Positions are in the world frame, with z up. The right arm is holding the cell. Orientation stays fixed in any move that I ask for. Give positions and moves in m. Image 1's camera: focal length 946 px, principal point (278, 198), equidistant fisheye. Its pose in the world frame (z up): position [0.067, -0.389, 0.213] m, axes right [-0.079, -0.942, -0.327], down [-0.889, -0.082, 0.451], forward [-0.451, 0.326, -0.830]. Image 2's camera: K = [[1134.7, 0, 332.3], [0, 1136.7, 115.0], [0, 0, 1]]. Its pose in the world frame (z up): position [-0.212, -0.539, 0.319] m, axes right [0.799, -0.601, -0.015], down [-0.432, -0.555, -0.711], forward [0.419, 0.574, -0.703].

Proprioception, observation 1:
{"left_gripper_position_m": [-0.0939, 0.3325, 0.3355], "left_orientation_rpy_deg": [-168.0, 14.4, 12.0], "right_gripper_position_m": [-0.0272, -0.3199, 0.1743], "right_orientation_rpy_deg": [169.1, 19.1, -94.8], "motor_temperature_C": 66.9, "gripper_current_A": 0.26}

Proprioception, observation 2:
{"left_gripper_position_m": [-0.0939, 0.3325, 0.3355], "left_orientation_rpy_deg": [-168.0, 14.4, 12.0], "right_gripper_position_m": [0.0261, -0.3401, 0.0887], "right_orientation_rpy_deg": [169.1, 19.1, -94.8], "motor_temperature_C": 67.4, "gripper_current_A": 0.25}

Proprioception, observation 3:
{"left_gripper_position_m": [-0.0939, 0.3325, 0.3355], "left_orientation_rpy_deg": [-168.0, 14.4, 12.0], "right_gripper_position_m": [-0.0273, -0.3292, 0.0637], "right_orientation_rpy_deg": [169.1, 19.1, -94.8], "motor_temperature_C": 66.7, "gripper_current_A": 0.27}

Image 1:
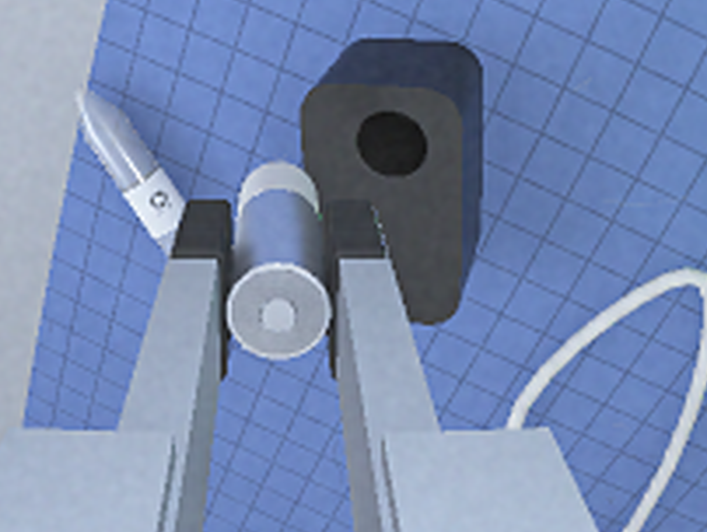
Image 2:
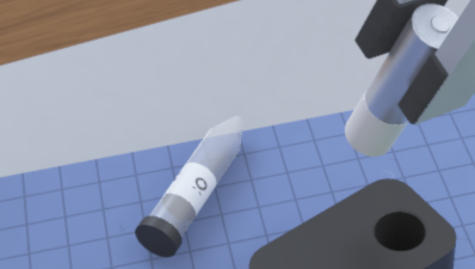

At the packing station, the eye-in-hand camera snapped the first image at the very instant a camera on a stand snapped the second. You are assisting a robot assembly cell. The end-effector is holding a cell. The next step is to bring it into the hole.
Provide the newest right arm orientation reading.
[169.1, 19.1, -94.8]
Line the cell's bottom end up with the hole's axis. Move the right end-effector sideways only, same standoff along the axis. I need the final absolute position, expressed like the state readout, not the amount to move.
[-0.0274, -0.3485, 0.0637]
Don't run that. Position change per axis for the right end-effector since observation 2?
[-0.0534, 0.0109, -0.0250]
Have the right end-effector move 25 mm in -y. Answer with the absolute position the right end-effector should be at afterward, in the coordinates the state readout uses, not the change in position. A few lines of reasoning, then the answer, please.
Now at [-0.0273, -0.3292, 0.0637]
Move by [0.0000, -0.0250, 0.0000]
x: -0.0273 + 0.0000 = -0.0273
y: -0.3292 - 0.0250 = -0.3542
z: 0.0637 + 0.0000 = 0.0637
So: [-0.0273, -0.3542, 0.0637]
